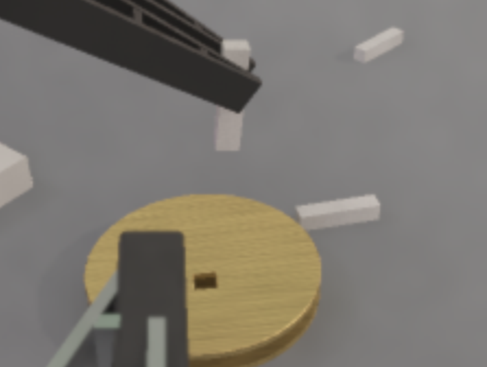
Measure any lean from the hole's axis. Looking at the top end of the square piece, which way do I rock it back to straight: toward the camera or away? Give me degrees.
Toward the camera, 4.6°
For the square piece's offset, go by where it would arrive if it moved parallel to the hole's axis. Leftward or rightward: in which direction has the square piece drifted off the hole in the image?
Rightward
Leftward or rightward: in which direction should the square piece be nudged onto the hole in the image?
Leftward
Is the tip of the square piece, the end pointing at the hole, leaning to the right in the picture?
No
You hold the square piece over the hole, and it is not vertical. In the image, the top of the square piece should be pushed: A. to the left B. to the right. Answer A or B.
A
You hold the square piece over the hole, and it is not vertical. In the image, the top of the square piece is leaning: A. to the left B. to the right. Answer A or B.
B
